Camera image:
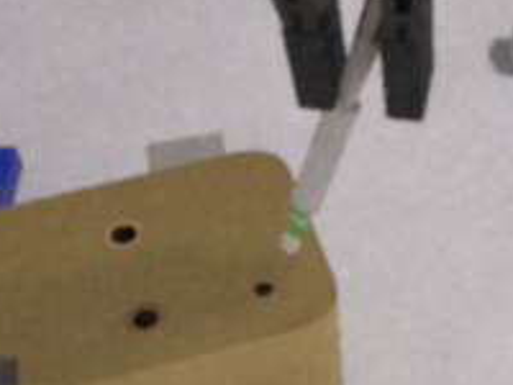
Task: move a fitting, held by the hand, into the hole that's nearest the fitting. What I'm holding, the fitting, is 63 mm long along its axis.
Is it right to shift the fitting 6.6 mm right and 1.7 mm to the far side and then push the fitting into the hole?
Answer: No. That move goes the wrong way. Swing the fitting's back end 20.7° left and 3.2° to the near side, pivoting on its tip. Move the fitting 6.6 mm left and 1.7 mm to the far side. Then push it straight in.
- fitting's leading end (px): (288, 246)
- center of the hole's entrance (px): (263, 288)
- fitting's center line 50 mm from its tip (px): (362, 53)
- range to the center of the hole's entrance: 24.2 cm
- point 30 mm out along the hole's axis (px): (250, 194)
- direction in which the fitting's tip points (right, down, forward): [-0.31, 0.66, 0.68]
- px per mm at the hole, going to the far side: 3.3
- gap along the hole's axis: 14.7 mm
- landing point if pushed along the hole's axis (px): (293, 290)
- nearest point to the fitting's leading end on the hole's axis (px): (257, 244)
